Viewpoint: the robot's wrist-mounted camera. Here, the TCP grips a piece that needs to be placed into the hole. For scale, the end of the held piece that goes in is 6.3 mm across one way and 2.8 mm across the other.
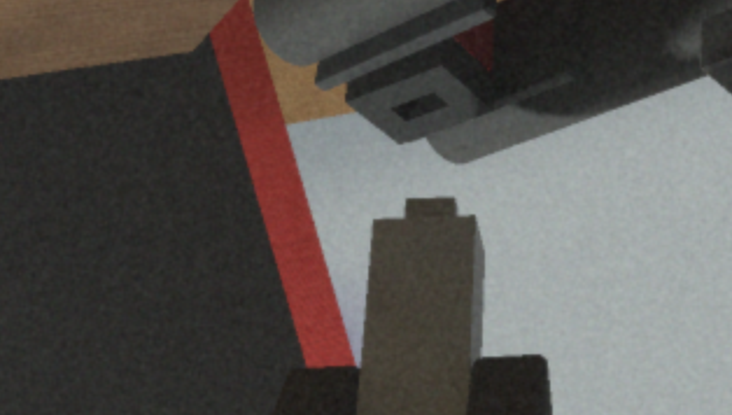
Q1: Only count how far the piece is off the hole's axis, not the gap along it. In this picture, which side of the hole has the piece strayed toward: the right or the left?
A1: It has strayed toward the right.
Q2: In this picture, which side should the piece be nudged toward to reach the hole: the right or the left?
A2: It should be nudged toward the left.
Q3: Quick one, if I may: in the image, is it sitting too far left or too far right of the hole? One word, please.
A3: right
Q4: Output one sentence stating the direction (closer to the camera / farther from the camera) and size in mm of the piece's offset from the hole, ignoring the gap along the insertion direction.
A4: The piece is 2.5 mm farther from the camera.
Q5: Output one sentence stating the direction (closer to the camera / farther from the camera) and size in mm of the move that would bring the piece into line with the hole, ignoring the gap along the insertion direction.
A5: Move it 2.5 mm closer to the camera.
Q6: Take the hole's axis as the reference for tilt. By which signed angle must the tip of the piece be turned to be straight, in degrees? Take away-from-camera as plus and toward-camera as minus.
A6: -2°
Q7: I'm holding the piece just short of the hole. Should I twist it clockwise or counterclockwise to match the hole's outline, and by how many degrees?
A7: Counterclockwise, 26 degrees.
